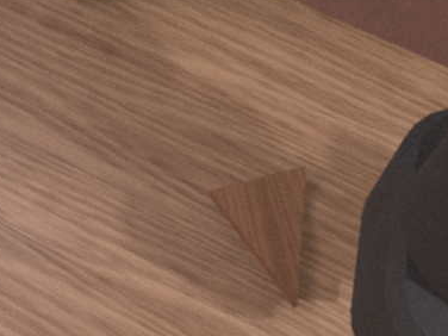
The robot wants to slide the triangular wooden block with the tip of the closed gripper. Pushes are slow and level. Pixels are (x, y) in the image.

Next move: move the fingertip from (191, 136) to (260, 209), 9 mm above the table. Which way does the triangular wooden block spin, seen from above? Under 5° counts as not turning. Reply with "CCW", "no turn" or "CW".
no turn
